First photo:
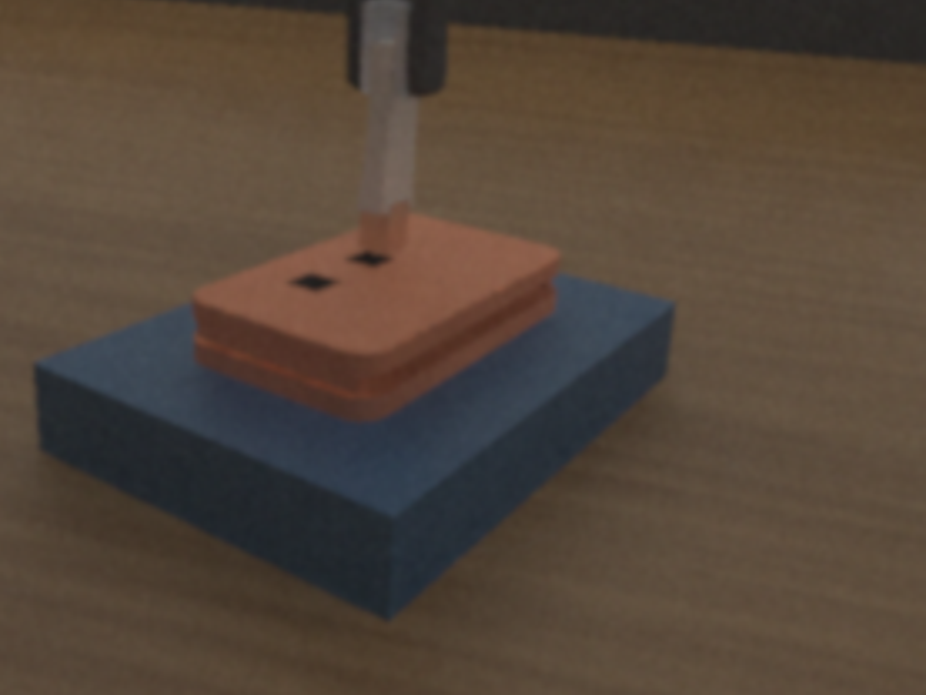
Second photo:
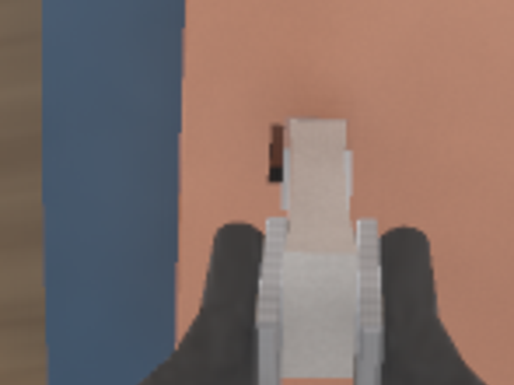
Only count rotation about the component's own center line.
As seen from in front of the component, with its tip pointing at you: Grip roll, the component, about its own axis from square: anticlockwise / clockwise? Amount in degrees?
0.0 degrees
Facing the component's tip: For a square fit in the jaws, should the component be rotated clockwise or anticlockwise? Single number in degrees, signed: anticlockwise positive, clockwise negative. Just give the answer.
0.0
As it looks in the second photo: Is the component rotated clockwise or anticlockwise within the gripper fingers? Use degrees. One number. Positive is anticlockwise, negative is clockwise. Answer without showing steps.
0.0
